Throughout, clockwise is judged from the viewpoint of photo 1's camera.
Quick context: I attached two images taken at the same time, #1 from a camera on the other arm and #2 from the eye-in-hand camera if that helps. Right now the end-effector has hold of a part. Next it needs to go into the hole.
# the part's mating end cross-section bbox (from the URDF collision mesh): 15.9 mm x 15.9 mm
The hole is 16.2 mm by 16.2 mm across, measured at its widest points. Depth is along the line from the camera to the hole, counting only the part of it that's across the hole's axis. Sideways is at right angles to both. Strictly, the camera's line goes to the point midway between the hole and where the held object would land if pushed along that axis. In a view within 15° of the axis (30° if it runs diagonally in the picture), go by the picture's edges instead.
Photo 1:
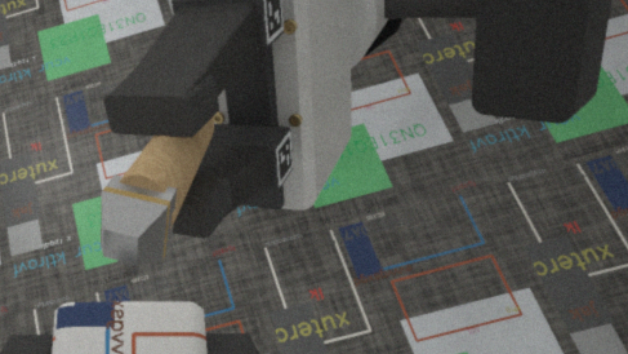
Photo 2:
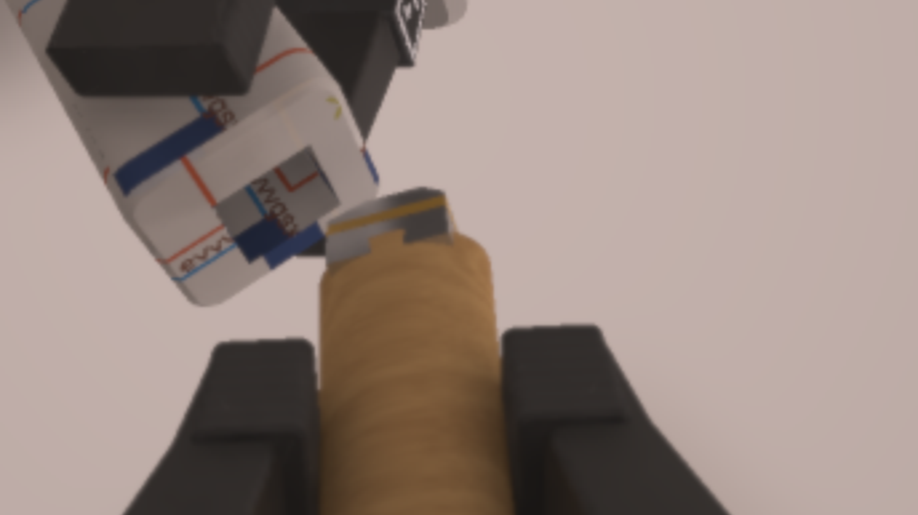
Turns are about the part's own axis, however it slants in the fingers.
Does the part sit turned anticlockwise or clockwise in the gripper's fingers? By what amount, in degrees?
15° clockwise
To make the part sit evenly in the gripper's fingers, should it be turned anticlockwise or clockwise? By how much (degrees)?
15° anticlockwise
